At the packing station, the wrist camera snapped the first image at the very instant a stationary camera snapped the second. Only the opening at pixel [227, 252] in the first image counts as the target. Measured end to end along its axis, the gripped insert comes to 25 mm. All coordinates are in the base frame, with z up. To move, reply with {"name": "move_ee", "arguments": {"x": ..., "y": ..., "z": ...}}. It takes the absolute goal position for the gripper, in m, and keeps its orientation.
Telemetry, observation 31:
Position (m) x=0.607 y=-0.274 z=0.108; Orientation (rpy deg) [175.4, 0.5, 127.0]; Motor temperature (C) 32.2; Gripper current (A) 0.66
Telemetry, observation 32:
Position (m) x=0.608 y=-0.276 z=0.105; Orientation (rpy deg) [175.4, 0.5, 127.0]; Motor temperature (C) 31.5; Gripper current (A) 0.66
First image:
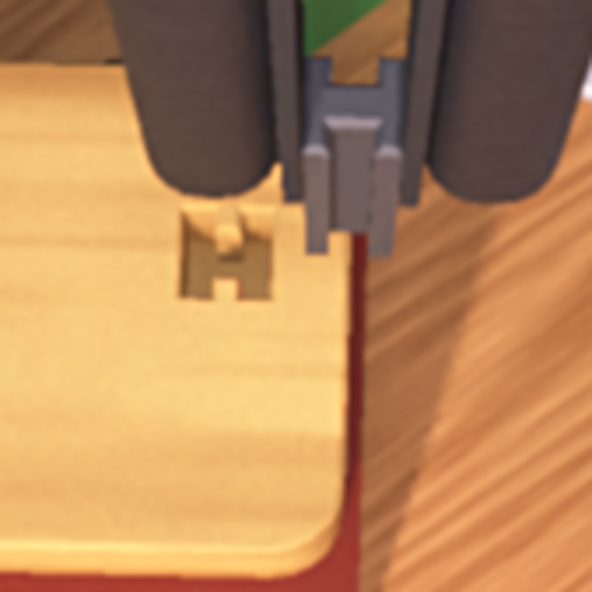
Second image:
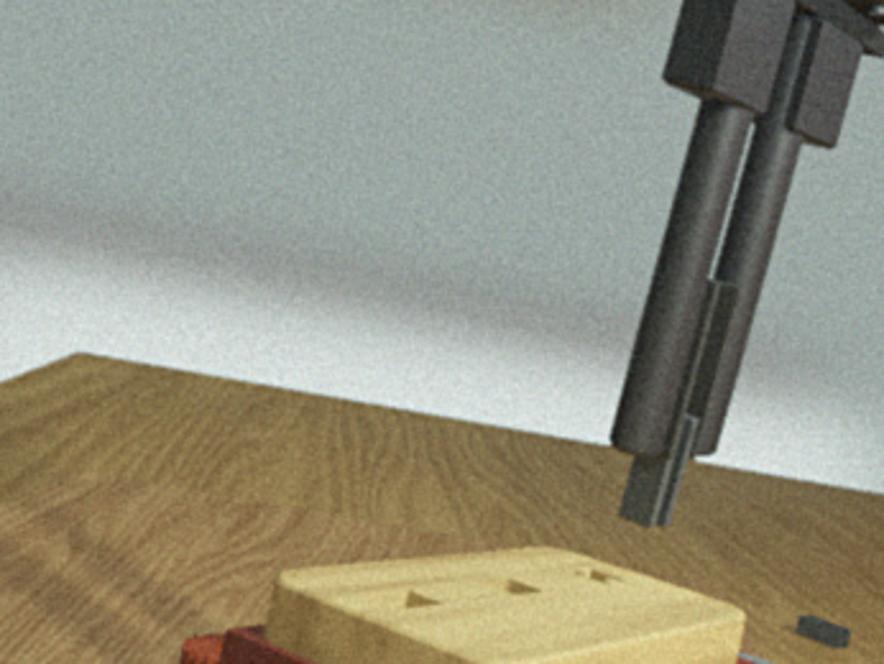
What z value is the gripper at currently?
0.105
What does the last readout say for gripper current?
0.66 A
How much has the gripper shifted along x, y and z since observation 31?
x=0.001 y=-0.002 z=-0.003
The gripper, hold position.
{"name": "move_ee", "arguments": {"x": 0.608, "y": -0.276, "z": 0.105}}
